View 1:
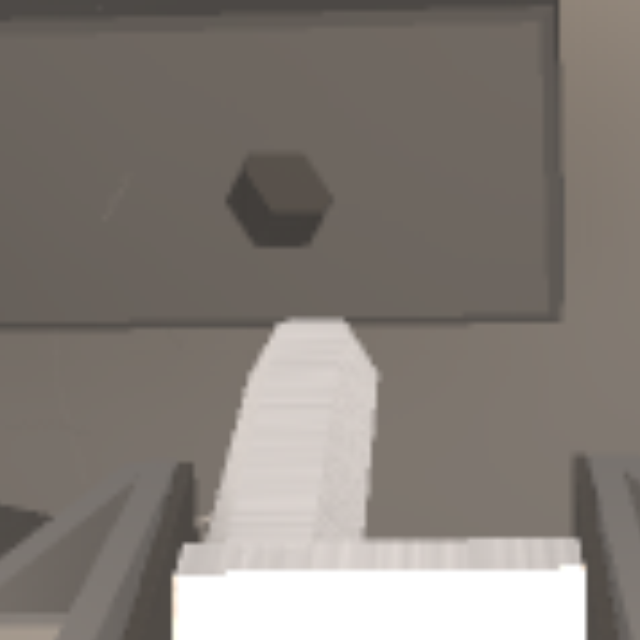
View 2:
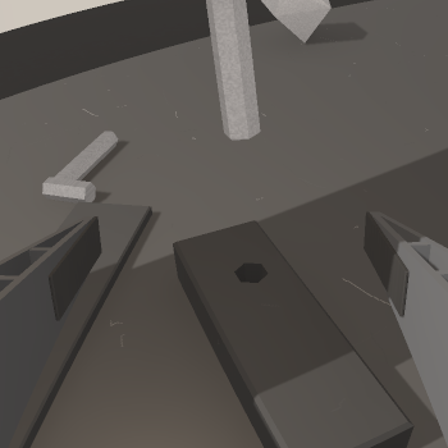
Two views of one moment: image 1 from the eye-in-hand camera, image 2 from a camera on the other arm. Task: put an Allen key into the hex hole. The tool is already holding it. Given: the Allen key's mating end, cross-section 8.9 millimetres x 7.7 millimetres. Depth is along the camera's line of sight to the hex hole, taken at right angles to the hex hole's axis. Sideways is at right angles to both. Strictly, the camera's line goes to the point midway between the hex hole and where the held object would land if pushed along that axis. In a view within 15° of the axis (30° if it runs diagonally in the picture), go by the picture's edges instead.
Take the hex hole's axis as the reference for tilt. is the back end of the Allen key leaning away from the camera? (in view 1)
no
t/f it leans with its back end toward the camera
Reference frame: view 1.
true
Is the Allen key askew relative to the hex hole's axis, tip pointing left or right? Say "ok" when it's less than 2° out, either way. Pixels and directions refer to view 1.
left
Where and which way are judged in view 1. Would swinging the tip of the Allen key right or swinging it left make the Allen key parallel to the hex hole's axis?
right
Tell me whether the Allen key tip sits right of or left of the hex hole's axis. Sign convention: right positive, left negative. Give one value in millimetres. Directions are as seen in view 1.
7.6
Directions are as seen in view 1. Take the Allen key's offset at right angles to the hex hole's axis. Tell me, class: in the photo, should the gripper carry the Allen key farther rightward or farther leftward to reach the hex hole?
It should carry it farther leftward.
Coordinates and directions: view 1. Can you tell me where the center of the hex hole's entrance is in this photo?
(279, 200)
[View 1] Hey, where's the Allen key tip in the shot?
(314, 372)
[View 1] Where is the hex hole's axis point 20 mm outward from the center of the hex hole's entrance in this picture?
(243, 270)
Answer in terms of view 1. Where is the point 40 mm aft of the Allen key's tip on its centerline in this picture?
(276, 585)
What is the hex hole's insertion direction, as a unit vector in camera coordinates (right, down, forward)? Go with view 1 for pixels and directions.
[0.07, -0.35, 0.93]
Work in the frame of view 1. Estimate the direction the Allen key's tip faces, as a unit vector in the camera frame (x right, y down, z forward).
[0.00, -0.31, 0.95]
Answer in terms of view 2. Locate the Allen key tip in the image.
(242, 134)
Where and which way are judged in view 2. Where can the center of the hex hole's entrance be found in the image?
(251, 272)
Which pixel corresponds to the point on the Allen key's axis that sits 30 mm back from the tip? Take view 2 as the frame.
(227, 11)
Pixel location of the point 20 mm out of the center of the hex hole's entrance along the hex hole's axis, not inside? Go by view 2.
(248, 210)
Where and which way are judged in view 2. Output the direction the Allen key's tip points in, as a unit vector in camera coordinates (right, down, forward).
[0.11, 0.85, 0.51]
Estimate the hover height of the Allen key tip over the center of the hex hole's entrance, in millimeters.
37.2 mm
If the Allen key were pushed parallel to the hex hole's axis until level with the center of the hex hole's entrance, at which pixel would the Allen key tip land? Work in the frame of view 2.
(248, 255)
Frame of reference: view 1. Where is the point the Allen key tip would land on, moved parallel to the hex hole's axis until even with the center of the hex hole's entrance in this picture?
(368, 225)
